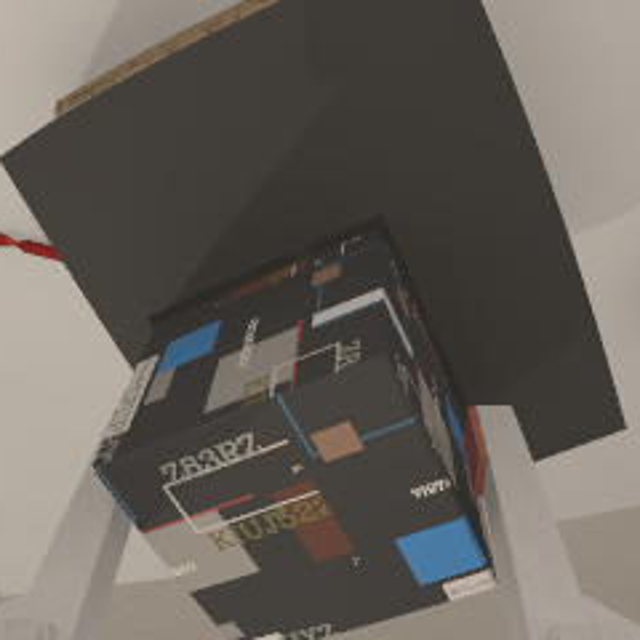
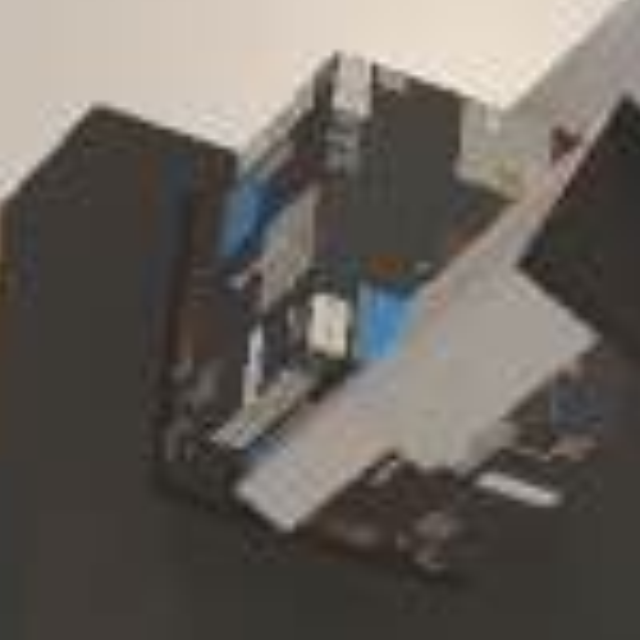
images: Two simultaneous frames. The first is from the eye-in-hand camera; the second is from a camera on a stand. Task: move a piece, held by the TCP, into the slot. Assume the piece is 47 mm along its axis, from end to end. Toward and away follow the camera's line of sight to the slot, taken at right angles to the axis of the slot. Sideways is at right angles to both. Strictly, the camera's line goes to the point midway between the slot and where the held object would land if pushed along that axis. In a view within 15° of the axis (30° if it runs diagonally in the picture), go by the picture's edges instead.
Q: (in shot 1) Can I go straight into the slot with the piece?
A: Yes. It's lined up and straight, so push it straight in.

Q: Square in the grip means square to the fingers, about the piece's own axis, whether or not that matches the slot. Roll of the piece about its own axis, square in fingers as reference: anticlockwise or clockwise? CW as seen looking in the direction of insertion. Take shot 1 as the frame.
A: anticlockwise
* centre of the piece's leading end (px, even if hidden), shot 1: [316, 375]
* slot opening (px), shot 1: [316, 371]
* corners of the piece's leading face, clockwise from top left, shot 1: [160, 325], [376, 231], [464, 423], [268, 493]
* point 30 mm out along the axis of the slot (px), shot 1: [310, 460]
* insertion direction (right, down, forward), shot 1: [0.00, -0.57, 0.83]
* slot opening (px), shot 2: [322, 390]
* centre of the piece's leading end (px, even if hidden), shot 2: [325, 386]
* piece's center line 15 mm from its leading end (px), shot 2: [373, 343]
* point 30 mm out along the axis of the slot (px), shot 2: [418, 305]
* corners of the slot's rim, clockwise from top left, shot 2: [184, 189], [487, 291], [462, 594], [146, 494]
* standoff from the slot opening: 1.4 mm
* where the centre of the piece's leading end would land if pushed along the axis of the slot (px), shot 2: [321, 389]
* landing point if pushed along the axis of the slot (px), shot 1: [316, 371]
